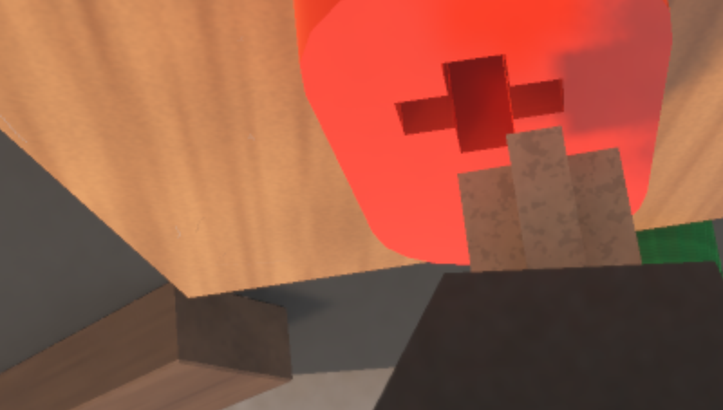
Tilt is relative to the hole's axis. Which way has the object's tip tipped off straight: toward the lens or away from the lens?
Away from the lens, by 2°.
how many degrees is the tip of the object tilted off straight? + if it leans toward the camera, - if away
-2°
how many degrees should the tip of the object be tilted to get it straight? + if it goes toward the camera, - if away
+2°
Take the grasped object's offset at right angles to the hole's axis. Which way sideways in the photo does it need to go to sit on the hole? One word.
left
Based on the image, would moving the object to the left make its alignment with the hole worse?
No
